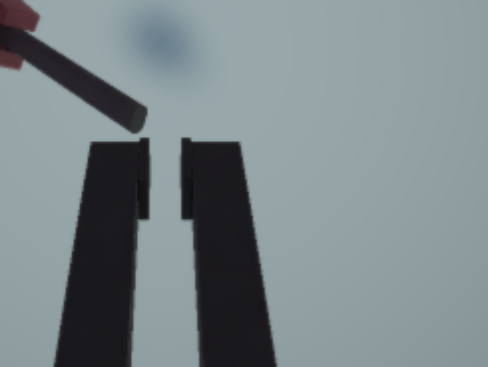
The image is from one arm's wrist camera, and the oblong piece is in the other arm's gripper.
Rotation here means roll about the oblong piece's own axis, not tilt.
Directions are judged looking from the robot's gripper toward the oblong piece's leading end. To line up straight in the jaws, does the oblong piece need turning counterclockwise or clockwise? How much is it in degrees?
counterclockwise, 13°

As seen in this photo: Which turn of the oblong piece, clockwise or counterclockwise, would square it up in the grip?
clockwise

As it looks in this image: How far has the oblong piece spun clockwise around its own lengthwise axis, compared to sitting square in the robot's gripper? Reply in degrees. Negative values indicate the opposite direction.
-13

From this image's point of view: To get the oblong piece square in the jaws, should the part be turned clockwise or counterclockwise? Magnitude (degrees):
clockwise, 13°
